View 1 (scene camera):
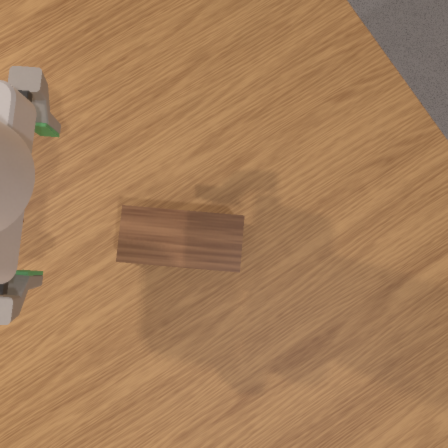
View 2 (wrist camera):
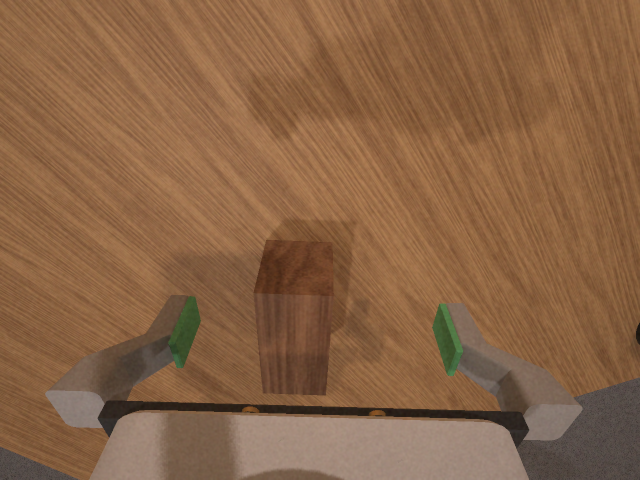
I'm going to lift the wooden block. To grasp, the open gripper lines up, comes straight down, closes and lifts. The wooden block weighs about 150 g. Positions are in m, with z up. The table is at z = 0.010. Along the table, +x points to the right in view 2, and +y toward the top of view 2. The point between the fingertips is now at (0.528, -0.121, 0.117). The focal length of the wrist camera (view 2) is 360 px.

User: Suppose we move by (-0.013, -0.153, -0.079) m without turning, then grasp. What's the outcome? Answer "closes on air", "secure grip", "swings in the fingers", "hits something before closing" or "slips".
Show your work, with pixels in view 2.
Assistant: Open fingertips: (246, 371) and (360, 374)
Their height above the table: 0.028 m
Way in: clear.
Between the pads: nothing. They close 0.004 m to the side of it.
Answer: closes on air

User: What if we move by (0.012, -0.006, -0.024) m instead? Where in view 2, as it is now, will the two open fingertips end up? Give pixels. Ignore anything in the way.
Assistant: (243, 280) and (447, 285)

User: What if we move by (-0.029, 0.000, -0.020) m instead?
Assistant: (145, 273) and (357, 279)
